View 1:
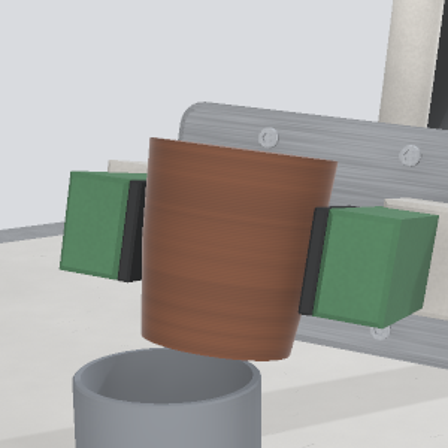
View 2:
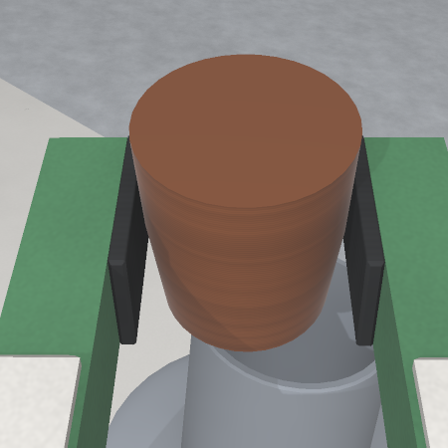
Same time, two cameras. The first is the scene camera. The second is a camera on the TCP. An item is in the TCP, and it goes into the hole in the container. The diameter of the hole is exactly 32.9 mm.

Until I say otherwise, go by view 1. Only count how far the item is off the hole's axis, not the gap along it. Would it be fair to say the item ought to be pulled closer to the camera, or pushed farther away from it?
pushed
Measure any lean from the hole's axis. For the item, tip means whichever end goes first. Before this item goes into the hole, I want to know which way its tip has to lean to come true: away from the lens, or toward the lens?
Away from the lens
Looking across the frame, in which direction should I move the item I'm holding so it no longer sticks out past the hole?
To the left.
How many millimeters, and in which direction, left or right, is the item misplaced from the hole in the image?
9 mm, right
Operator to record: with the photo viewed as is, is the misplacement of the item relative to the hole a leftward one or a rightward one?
Rightward
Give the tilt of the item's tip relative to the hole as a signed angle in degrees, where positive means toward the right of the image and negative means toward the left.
-8.8°
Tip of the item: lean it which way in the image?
Right
